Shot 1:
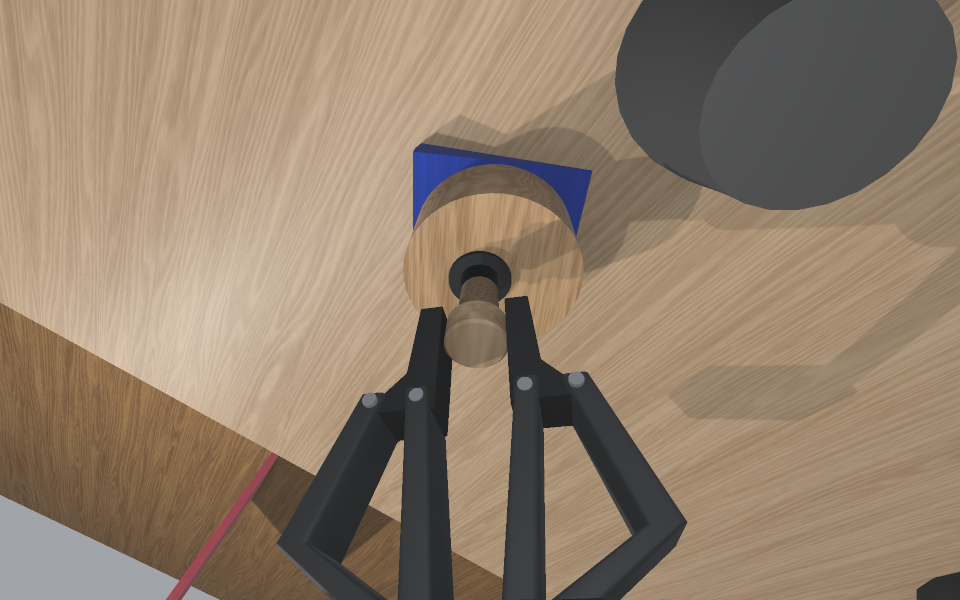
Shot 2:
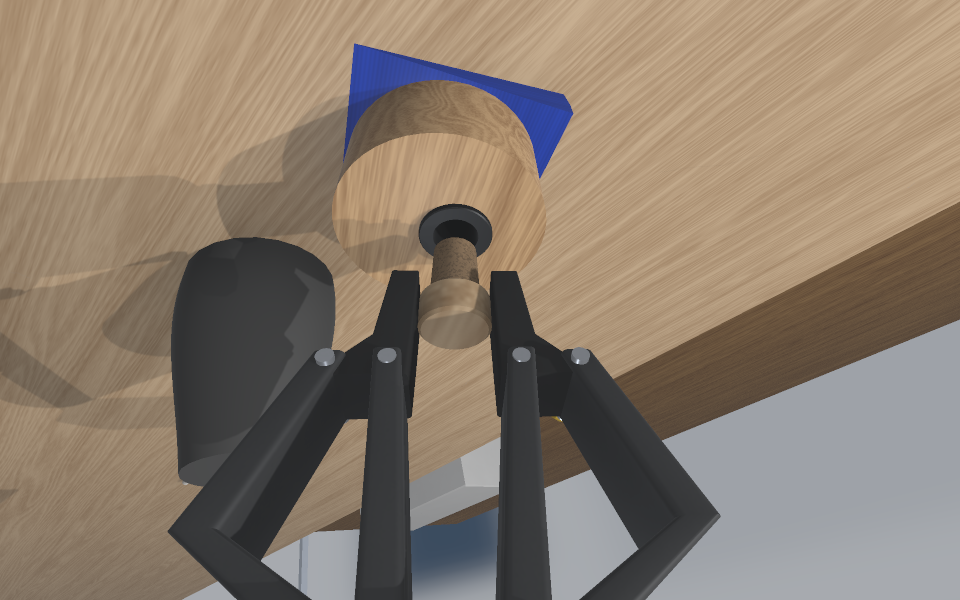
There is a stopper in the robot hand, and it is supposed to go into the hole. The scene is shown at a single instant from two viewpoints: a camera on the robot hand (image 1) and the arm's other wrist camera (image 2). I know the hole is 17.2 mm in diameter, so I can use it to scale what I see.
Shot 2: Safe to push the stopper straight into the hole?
Yes. It's lined up and straight, so guide it straight in.
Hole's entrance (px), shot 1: [479, 281]
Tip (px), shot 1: [479, 291]
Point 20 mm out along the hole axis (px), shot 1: [478, 308]
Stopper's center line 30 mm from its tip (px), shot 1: [476, 338]
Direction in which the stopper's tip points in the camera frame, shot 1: [0.03, -0.58, 0.82]
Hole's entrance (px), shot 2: [455, 237]
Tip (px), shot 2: [455, 253]
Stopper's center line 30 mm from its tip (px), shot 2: [454, 319]
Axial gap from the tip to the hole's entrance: 8.3 mm
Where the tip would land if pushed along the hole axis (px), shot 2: [455, 237]
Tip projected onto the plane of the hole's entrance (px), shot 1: [480, 281]
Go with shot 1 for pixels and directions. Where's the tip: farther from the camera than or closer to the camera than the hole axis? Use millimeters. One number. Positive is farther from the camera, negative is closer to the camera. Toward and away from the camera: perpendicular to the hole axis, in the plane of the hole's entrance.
-0.1
